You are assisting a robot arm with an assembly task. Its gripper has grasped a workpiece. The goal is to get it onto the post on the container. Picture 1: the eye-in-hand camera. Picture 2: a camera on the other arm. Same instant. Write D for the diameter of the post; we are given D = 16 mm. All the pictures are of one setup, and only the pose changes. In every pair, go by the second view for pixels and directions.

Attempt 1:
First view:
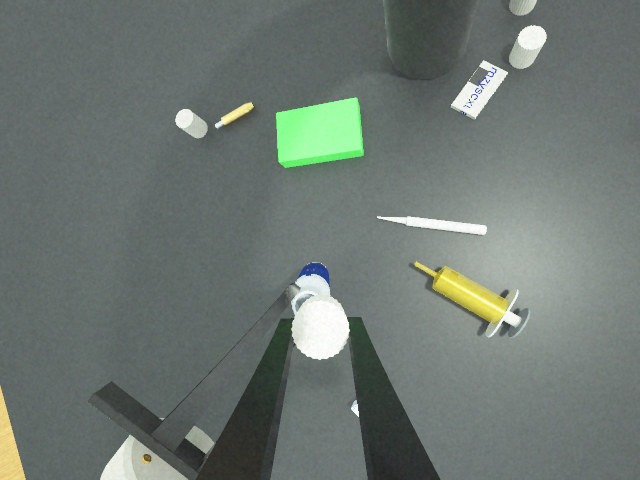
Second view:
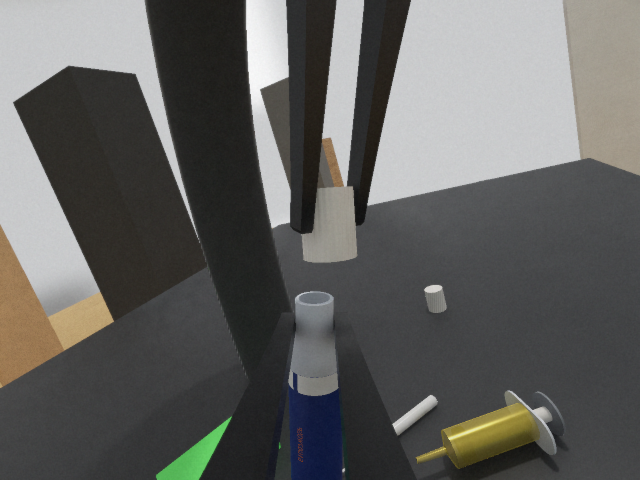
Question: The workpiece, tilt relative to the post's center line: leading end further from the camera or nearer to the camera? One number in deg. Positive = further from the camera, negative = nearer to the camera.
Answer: -4.6

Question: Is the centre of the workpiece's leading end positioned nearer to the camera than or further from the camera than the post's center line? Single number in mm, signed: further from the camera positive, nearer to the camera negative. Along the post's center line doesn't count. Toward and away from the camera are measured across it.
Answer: 3

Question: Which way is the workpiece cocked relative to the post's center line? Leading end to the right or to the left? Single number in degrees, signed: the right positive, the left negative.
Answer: 3.7

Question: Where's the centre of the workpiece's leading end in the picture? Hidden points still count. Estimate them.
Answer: [330, 257]

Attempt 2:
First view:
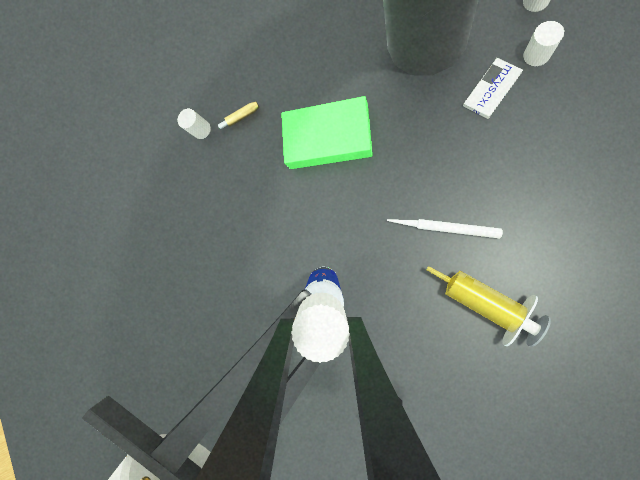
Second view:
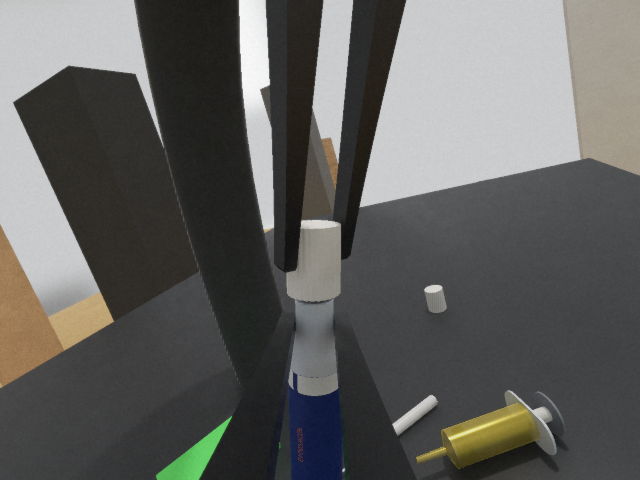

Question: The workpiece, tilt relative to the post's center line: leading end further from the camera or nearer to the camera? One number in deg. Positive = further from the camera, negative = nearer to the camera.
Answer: 0.0

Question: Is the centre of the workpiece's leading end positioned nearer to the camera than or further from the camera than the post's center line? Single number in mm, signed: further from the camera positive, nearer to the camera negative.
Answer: 0

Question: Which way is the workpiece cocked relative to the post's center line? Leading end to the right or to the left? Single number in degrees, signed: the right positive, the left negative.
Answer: 0.0

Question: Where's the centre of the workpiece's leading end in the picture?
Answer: [313, 291]

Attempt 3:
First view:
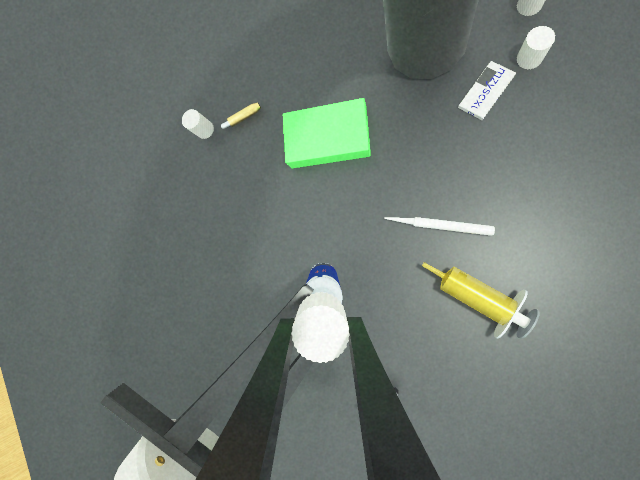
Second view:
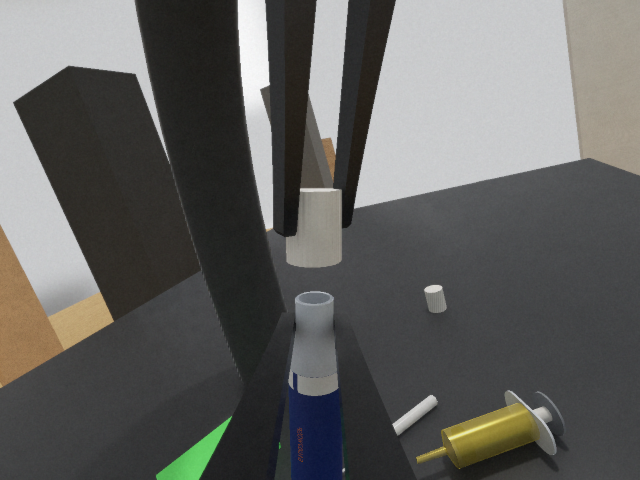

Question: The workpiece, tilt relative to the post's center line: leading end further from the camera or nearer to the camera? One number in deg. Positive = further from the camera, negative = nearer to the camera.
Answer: 0.0

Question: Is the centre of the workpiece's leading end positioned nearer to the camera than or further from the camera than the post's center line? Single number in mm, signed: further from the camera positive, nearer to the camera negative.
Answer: 0

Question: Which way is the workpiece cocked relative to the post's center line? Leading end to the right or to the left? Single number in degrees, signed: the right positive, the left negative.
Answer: 0.0

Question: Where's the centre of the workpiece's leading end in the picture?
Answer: [313, 260]

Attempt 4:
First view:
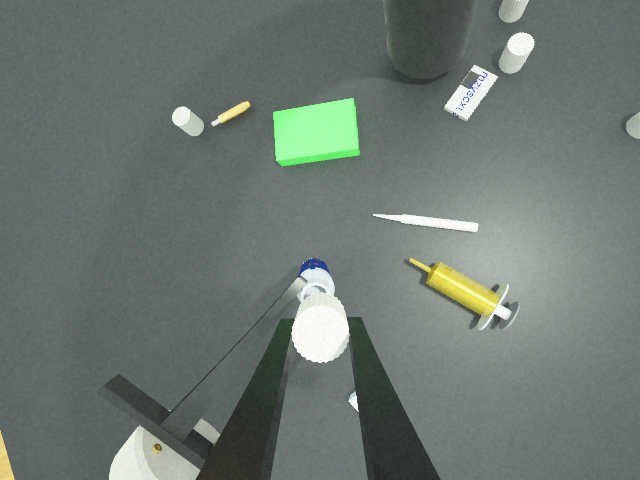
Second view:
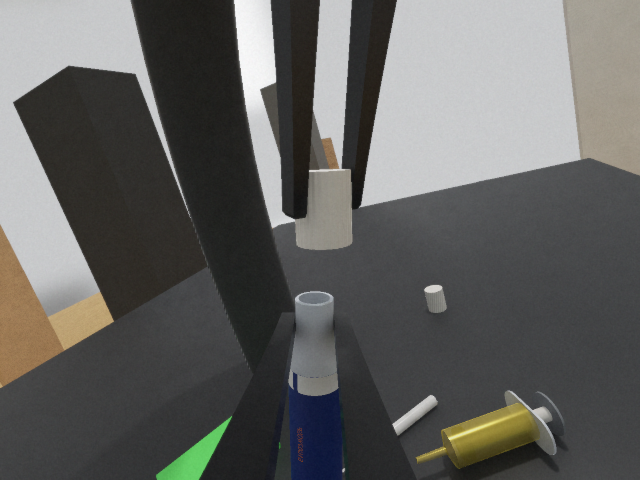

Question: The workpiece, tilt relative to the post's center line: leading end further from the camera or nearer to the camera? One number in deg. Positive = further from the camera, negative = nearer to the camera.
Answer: 1.5

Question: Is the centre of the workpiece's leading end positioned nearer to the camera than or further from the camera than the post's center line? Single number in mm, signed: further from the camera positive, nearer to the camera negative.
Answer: -2

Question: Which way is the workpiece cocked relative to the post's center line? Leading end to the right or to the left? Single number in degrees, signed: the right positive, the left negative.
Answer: 1.7

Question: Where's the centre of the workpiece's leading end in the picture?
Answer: [324, 242]
